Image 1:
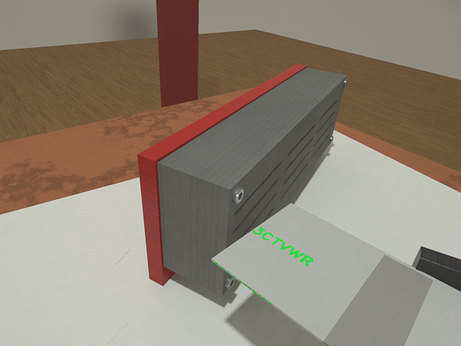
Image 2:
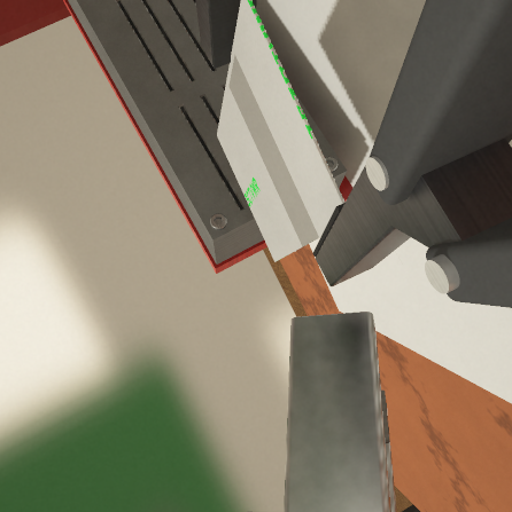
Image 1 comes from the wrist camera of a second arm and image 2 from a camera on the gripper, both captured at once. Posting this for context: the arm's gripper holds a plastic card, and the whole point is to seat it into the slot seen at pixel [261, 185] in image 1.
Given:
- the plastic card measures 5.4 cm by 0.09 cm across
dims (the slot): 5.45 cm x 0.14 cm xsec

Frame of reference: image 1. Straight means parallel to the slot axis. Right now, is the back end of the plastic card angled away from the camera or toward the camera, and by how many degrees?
Toward the camera, 9 degrees
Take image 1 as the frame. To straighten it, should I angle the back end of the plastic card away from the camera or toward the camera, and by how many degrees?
Away from the camera, 9 degrees
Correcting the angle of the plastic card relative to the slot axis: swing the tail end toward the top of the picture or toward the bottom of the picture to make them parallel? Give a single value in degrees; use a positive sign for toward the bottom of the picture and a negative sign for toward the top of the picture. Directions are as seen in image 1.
-8
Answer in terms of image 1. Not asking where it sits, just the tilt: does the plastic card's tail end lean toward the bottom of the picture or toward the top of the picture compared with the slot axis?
down
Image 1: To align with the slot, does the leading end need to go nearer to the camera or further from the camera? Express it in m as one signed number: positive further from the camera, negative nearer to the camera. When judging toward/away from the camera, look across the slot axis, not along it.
0.0211
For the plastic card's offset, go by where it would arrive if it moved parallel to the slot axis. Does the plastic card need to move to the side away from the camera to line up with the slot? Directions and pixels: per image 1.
Yes
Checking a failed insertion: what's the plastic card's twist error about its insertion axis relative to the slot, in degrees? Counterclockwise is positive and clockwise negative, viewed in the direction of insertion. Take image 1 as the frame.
-4°
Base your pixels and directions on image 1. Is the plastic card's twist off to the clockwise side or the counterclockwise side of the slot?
clockwise
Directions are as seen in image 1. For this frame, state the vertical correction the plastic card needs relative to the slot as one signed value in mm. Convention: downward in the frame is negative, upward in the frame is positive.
+18.5 mm
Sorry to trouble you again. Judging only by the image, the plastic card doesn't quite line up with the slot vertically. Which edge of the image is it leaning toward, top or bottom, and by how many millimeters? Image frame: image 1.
Bottom, 18.5 mm
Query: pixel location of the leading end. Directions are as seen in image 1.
[256, 227]
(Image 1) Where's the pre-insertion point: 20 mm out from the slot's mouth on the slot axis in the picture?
[300, 199]
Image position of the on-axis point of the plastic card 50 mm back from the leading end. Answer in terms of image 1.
[374, 299]
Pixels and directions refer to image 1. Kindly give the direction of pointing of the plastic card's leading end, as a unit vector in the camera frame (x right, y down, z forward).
[-0.75, -0.39, 0.53]
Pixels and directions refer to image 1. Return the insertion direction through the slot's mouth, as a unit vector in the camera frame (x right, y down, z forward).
[-0.87, -0.30, 0.38]
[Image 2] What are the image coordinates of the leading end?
[246, 198]
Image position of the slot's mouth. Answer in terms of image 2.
[210, 155]
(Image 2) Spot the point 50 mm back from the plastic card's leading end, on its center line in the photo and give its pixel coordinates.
[268, 157]
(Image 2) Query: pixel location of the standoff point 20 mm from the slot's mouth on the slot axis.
[208, 129]
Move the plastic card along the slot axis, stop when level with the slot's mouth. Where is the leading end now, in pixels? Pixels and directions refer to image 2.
[246, 208]
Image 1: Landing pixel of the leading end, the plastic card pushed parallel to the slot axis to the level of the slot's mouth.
[233, 218]
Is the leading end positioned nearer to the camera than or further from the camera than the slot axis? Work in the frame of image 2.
nearer
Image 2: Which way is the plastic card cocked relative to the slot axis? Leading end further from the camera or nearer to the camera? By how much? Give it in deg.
further, 11°
